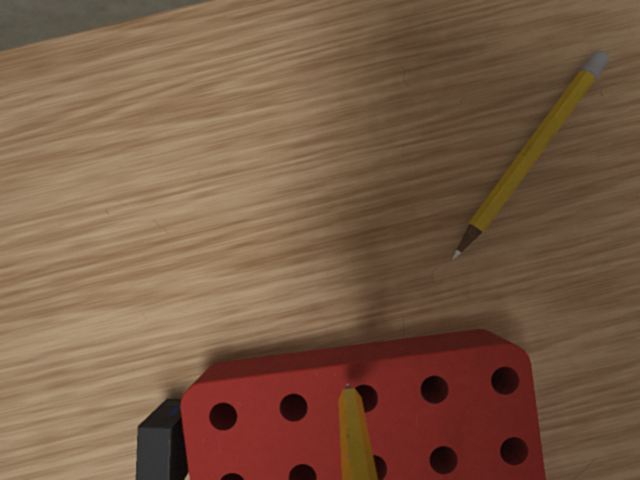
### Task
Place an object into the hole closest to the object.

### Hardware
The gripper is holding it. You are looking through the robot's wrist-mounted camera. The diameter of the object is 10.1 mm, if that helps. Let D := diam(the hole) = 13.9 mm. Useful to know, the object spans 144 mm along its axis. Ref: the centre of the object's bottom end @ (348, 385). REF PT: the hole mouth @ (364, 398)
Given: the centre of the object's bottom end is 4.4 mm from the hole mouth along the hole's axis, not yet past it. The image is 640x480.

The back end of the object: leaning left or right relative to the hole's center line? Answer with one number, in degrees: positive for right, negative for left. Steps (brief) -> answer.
Leading end at (348, 385)
50 mm back along its center line: (352, 421)
If it were straight, that would be at (353, 420)
The difference has a component of 1.4 px left
At about 2.61 px/mm, that's 1.4 / 2.61 = 0.5 mm
Its back end leans asin(0.5 / 50) = 1° that way, so its leading end points right
Answer: -1
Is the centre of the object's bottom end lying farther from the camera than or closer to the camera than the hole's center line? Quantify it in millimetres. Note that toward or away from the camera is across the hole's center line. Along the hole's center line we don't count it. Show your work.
Leading end at (348, 385), hole at (364, 398)
Gap along the axis ≈ 4.4 mm
Pushed straight in, it lands at (347, 382)
Its miss has a component of 19.1 px closer to the camera
Scale that way ≈ 2.03 px/mm
Offset = 19.1 / 2.03 = 9.4 mm
Answer: Closer, 9.4 mm
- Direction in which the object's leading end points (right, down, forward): [0.01, -0.01, 1.00]
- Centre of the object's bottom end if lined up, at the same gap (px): (364, 401)
